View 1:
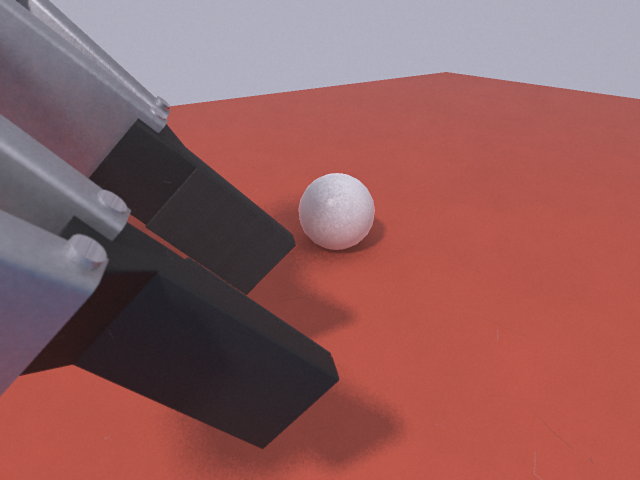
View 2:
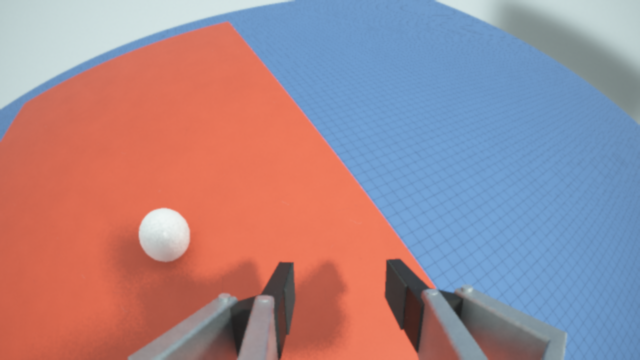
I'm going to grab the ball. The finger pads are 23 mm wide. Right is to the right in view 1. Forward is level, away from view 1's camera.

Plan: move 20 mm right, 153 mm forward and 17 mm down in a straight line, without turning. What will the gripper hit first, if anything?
The ball
